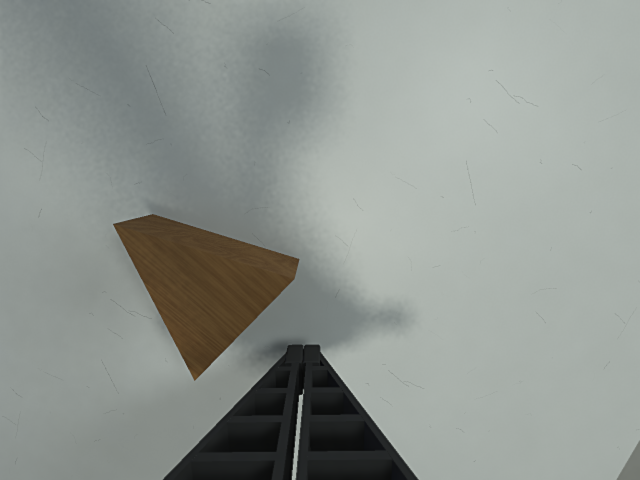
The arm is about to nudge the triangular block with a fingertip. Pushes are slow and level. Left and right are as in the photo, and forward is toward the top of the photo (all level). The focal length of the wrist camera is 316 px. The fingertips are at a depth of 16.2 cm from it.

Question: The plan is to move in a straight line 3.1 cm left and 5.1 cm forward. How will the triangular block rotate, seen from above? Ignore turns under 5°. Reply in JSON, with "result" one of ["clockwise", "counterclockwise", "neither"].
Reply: {"result": "counterclockwise"}
